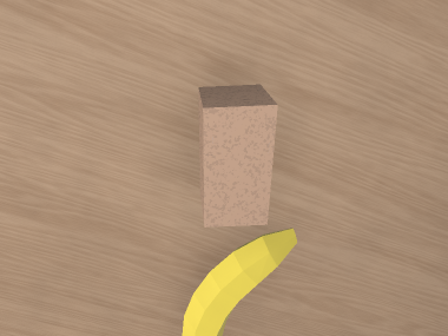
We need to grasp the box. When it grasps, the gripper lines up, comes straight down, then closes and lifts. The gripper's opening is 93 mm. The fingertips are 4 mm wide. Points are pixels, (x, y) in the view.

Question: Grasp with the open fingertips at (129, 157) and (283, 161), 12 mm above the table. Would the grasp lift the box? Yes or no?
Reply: Yes
